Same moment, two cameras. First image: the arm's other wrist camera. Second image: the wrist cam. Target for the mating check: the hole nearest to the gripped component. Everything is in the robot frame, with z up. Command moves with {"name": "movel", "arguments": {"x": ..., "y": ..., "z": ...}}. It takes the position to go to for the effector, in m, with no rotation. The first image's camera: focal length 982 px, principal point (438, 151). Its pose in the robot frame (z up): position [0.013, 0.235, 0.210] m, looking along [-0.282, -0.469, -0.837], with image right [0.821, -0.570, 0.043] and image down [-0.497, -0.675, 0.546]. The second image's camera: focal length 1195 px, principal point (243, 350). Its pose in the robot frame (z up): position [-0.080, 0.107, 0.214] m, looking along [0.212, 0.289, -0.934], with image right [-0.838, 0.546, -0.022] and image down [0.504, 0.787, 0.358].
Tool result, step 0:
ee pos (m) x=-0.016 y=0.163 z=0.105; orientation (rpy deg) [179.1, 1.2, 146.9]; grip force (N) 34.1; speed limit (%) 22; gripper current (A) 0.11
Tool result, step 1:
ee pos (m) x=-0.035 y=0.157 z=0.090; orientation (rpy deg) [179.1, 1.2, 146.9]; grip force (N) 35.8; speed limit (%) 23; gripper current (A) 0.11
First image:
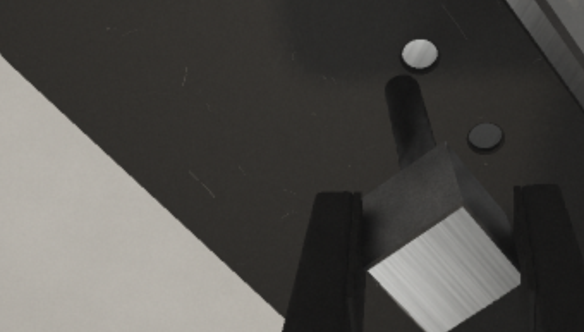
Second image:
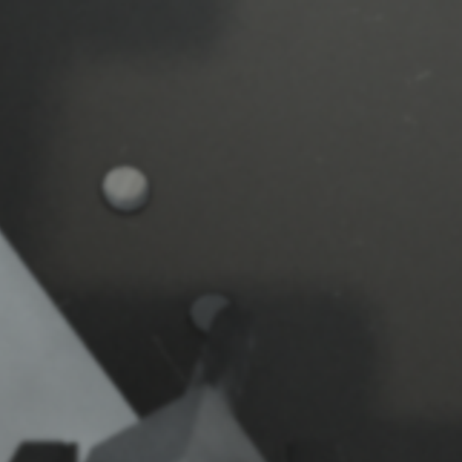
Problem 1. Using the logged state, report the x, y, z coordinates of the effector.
x=-0.035 y=0.157 z=0.090
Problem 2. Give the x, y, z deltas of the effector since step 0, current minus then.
x=-0.019 y=-0.006 z=-0.015
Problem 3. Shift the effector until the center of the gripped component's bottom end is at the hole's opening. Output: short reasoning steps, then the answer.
Now at x=-0.035 y=0.157 z=0.090
Move by x=0.004 y=0.000 z=-0.010
x: -0.035 + 0.004 = -0.031
y: 0.157 + 0.000 = 0.157
z: 0.090 - 0.010 = 0.080
Answer: {"name": "movel", "arguments": {"x": -0.031, "y": 0.157, "z": 0.080}}
